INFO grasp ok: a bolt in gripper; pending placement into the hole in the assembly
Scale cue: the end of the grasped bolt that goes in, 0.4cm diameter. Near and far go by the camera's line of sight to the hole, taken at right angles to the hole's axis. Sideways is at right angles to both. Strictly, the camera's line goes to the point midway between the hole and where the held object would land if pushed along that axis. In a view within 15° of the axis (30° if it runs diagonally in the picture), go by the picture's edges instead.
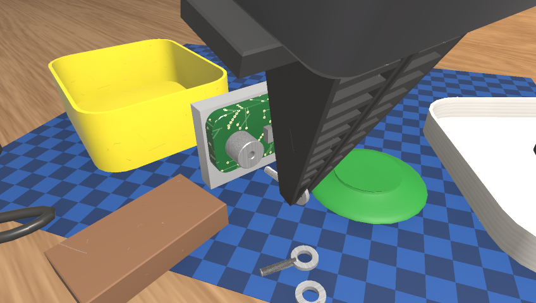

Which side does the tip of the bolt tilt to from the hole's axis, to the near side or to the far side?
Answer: Near side
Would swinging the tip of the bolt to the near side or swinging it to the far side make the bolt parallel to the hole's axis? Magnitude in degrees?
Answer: Far side, 7°
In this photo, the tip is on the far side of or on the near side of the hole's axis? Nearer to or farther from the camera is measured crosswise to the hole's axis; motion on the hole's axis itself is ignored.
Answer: Far side
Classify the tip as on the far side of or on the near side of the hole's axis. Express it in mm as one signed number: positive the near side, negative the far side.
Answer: -2
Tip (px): (266, 168)
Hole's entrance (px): (251, 155)
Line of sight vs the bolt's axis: 56°
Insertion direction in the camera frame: [-0.59, -0.45, 0.67]
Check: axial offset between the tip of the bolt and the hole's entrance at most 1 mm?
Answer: No
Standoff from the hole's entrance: 13 mm
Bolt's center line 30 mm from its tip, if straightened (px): (302, 199)
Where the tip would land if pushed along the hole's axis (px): (253, 157)
